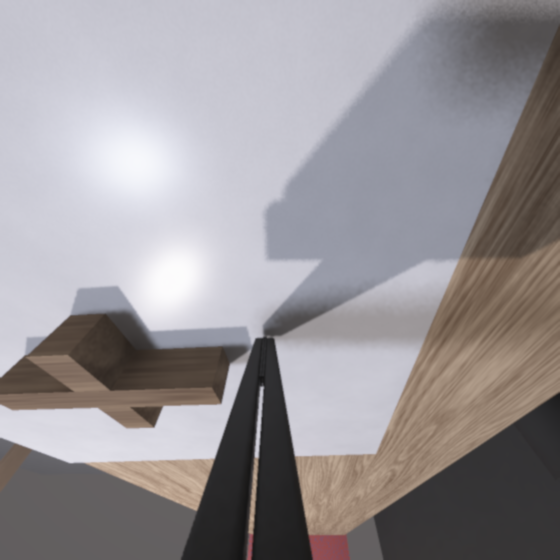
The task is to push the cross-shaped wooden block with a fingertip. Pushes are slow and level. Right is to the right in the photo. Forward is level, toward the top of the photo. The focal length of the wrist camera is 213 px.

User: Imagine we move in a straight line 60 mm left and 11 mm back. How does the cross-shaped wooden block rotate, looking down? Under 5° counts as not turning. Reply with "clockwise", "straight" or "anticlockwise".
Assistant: straight

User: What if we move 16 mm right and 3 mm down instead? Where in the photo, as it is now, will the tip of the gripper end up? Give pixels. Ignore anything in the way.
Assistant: (292, 337)

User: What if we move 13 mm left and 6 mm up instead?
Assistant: (241, 350)

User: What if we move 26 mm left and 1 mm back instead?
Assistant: (220, 343)

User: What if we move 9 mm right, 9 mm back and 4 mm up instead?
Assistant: (280, 356)
